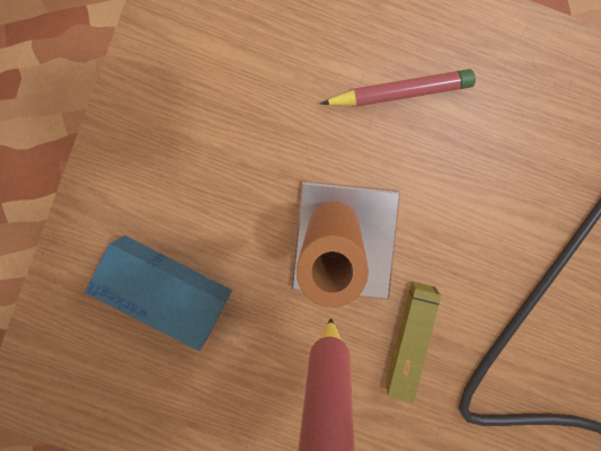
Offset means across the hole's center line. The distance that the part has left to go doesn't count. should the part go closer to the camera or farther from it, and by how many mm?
closer to the camera, 2 mm
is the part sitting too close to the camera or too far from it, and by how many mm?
too far from the camera, 2 mm
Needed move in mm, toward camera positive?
2 mm
